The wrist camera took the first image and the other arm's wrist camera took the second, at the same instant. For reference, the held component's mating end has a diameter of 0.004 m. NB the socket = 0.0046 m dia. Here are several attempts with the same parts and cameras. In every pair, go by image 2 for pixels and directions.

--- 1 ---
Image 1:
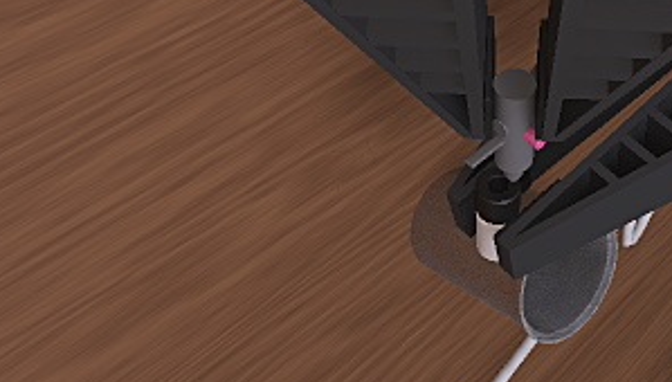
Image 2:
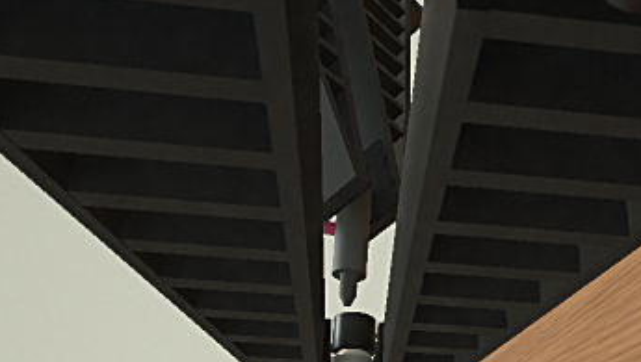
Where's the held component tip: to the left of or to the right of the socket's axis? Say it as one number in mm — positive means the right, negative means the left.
-2
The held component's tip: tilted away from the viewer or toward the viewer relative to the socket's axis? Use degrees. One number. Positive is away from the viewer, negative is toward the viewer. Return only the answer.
0
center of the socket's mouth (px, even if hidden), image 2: [355, 318]

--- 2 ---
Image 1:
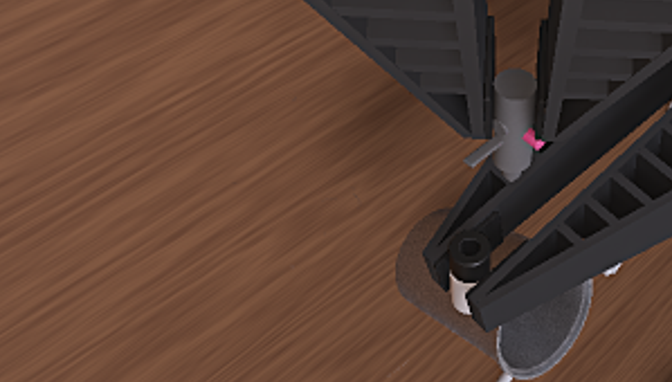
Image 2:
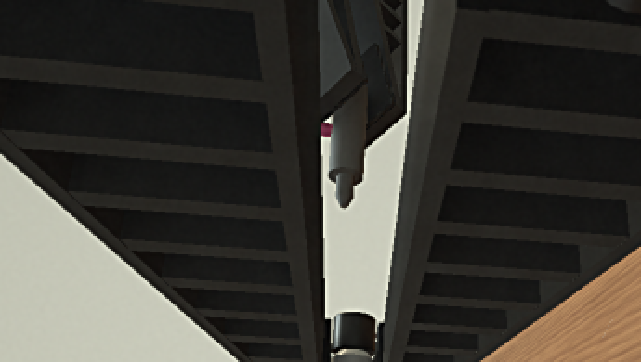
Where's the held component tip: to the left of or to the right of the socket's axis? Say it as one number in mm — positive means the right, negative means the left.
-4
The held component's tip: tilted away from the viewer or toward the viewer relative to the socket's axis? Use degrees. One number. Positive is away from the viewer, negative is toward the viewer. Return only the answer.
0
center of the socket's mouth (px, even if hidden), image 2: [355, 318]

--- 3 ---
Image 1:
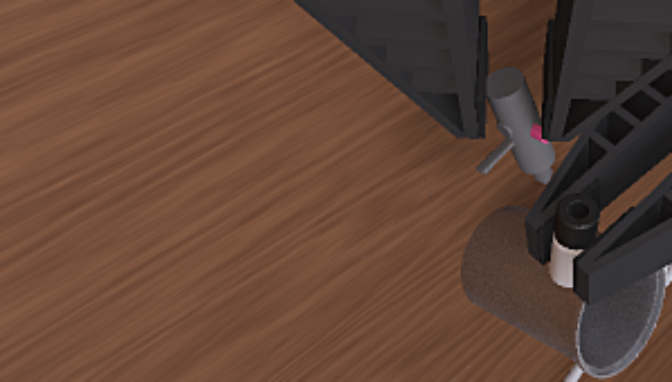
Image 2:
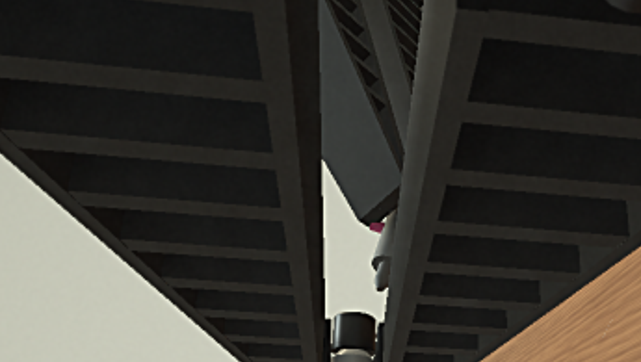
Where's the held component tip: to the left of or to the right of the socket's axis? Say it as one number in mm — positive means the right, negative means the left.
5
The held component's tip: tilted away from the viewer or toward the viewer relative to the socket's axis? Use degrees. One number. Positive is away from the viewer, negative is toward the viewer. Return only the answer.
-14
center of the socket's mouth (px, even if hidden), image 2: [355, 318]
